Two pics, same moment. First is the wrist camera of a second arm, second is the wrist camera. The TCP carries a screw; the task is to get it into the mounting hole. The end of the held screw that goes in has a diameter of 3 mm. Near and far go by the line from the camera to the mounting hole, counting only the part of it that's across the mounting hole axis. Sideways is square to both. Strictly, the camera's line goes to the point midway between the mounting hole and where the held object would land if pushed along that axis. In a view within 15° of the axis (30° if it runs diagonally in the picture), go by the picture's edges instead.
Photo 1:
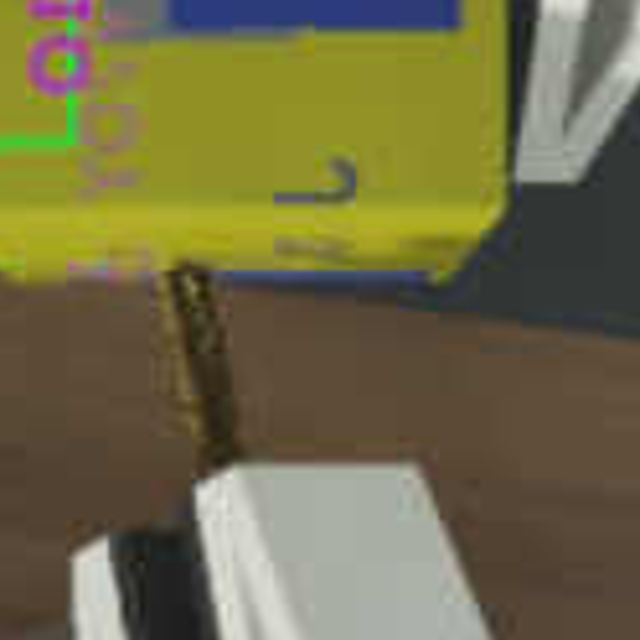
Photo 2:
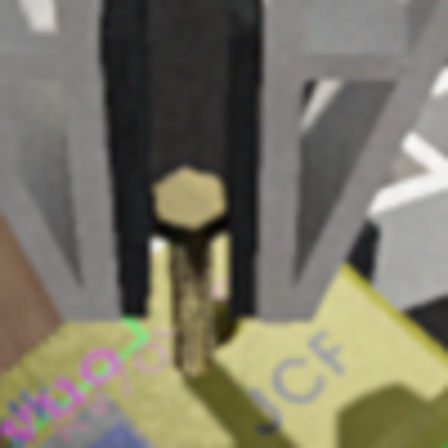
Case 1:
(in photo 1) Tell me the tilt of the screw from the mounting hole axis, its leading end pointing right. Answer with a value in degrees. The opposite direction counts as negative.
-11

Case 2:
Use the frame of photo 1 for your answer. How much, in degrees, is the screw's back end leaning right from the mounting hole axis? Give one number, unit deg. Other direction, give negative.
11

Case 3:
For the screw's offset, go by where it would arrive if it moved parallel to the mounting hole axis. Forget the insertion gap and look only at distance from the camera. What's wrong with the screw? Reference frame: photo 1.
Too far from the camera.

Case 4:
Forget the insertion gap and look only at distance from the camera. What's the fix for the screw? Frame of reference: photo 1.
Move it toward the camera.

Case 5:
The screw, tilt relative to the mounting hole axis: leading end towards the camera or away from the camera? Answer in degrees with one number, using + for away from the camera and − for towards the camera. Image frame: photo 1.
14

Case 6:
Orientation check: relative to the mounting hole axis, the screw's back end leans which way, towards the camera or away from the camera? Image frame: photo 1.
Towards
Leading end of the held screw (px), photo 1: (184, 267)
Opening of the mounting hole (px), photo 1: (147, 251)
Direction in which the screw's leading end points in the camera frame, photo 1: [-0.20, -0.97, 0.15]
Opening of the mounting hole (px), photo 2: (212, 324)
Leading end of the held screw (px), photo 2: (193, 359)
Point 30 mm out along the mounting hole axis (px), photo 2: (58, 43)
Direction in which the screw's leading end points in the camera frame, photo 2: [-0.02, 0.39, 0.92]
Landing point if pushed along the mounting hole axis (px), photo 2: (195, 364)
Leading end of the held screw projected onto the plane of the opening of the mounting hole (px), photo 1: (184, 257)

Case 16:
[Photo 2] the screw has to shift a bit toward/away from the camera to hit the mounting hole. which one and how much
away, 2.4 mm
